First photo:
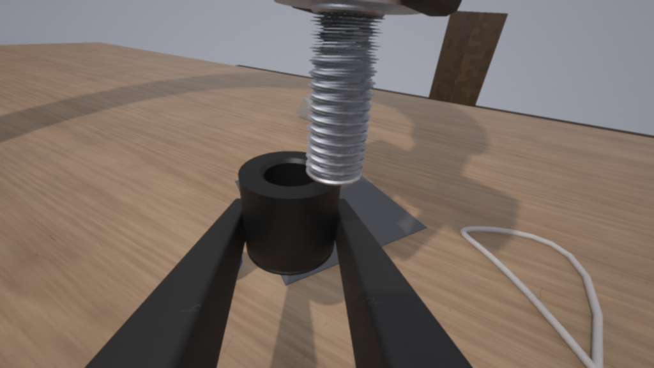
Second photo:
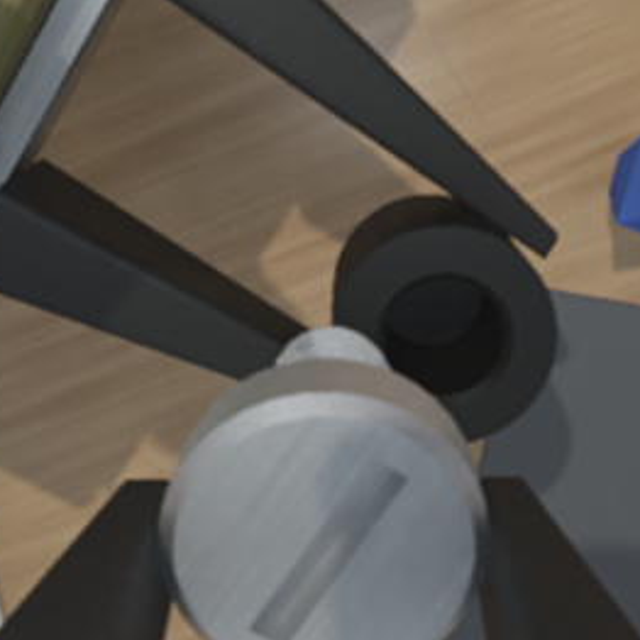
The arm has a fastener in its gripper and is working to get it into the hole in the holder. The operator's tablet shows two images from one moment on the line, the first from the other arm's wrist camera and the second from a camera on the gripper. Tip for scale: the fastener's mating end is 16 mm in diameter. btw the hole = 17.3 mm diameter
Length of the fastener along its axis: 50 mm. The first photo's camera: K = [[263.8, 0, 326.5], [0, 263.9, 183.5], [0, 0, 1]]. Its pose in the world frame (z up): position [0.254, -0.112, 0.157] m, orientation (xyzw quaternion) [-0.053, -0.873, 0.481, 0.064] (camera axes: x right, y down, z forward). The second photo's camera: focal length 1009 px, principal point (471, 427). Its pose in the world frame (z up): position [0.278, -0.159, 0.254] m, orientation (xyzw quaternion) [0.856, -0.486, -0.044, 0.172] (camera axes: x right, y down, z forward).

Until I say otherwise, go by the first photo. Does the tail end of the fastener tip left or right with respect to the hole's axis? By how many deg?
0°
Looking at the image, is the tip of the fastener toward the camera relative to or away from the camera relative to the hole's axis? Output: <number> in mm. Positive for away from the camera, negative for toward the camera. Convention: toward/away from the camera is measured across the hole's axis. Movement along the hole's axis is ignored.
-10.3
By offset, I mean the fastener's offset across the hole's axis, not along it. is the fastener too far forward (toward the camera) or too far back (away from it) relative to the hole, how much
too far forward, 10.3 mm
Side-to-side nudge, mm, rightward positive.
-12.7 mm
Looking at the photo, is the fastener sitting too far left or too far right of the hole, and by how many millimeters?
Too far right, 12.7 mm
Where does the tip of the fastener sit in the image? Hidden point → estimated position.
(333, 172)
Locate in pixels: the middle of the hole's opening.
(291, 170)
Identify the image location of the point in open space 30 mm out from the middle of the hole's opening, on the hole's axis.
(291, 70)
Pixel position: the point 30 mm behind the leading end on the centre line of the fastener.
(344, 53)
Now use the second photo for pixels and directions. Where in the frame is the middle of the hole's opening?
(445, 341)
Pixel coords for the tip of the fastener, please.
(332, 379)
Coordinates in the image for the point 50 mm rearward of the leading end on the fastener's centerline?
(326, 554)
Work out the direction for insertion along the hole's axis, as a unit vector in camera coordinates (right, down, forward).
[-0.12, -0.36, 0.92]
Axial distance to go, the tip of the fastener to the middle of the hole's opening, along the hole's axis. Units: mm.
5.4 mm
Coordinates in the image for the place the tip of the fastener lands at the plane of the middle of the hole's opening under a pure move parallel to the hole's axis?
(333, 367)
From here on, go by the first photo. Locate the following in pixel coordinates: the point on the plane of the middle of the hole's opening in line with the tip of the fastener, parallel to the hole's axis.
(332, 189)
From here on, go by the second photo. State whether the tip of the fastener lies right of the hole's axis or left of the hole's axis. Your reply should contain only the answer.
Left
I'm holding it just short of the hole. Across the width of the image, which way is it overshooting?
To the left.
